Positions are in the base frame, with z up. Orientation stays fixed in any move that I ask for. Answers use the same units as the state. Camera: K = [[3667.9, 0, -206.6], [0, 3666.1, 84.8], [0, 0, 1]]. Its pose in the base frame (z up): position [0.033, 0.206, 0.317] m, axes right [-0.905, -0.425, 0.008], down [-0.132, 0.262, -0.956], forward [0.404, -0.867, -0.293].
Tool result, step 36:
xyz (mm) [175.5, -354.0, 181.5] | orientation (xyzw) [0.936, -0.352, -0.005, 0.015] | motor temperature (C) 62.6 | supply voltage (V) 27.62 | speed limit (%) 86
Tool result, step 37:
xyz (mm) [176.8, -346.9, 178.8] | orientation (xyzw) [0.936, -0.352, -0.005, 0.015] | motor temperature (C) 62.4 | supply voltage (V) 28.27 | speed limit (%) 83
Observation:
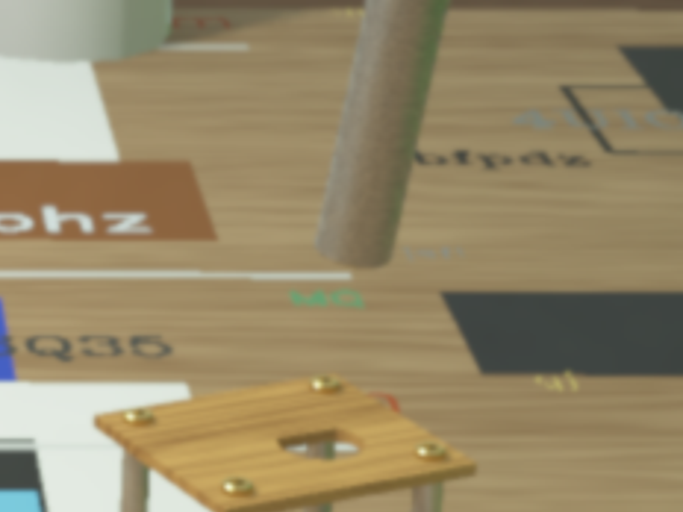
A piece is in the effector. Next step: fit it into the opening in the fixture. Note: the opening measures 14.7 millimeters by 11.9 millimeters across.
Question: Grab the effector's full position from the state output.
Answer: [176.8, -346.9, 178.8]

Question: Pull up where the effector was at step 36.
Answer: [175.5, -354.0, 181.5]

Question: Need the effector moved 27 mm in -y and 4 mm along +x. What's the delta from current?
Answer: [4.0, -27.0, 0.0]
